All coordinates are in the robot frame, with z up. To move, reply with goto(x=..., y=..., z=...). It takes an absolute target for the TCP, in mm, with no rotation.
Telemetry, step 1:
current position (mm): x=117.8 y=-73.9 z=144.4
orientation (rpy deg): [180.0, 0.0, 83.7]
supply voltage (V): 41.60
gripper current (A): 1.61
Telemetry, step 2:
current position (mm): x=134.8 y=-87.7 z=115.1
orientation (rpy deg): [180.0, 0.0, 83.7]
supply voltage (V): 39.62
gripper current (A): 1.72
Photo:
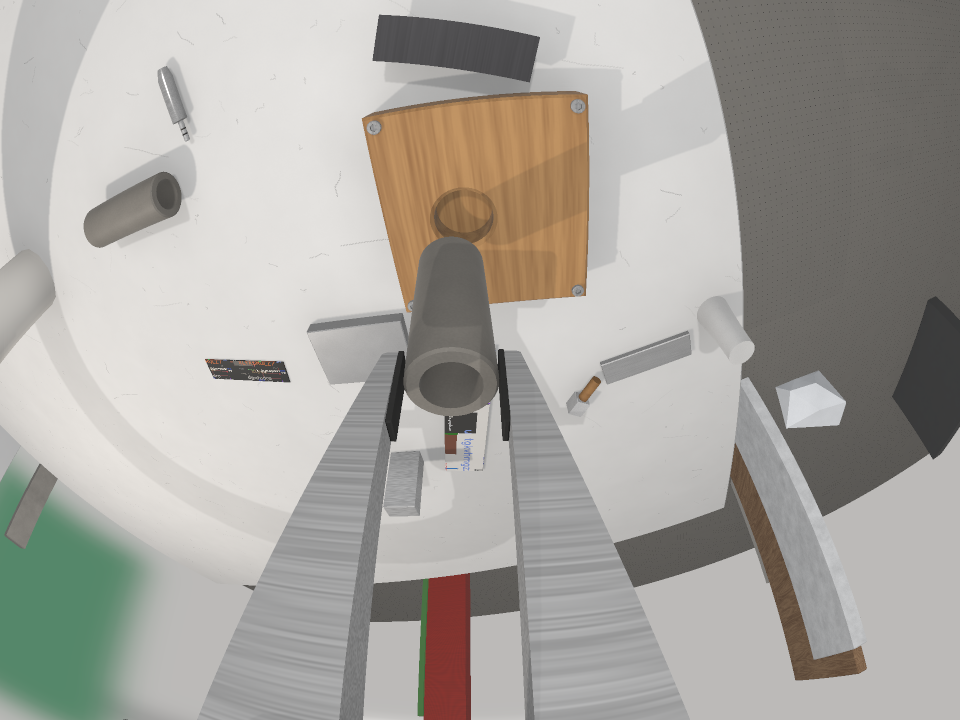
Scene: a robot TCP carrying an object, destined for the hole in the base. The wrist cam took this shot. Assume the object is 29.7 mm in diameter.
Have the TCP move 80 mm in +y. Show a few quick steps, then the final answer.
Now at x=134.8 y=-87.7 z=115.1
Move by x=0.0 y=80.0 z=0.0
x: 134.8 + 0.0 = 134.8
y: -87.7 + 80.0 = -7.7
z: 115.1 + 0.0 = 115.1
Answer: goto(x=134.8, y=-7.7, z=115.1)
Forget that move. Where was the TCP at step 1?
x=117.8 y=-73.9 z=144.4
